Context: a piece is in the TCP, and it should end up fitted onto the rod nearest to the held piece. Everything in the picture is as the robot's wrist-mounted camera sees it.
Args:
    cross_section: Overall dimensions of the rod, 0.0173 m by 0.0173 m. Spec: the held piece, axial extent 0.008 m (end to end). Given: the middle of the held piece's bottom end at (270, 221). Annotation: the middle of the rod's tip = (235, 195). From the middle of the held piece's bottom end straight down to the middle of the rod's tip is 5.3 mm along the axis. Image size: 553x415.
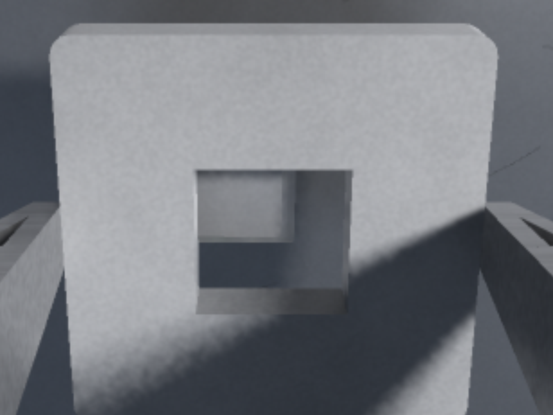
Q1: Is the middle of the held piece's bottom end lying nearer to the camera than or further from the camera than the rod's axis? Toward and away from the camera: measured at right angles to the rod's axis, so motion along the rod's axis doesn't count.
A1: Further
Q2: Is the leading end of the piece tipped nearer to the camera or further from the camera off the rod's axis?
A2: Further
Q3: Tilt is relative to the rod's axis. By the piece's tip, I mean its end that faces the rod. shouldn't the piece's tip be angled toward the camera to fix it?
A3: yes
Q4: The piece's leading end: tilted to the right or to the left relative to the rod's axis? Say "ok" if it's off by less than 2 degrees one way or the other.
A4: ok
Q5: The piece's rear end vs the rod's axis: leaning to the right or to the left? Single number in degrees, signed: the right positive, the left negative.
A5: 0.4
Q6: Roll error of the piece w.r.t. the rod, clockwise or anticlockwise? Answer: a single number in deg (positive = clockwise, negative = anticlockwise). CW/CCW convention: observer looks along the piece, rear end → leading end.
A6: 0.0
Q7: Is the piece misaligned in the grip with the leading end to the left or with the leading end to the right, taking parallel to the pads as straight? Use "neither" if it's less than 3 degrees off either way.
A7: neither
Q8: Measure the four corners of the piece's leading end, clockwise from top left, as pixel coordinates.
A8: (60, 23), (484, 23), (454, 393), (84, 393)
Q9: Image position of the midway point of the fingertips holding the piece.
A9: (271, 230)
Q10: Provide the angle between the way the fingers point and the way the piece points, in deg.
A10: 0.0 degrees
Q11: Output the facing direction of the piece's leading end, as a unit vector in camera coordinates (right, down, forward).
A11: [0.00, -0.34, 0.94]
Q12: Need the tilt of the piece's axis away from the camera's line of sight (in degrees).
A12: 21.1 degrees
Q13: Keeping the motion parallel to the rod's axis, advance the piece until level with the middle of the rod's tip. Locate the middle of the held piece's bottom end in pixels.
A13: (270, 204)
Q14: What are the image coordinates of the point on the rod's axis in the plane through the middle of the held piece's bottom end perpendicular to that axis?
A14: (235, 211)
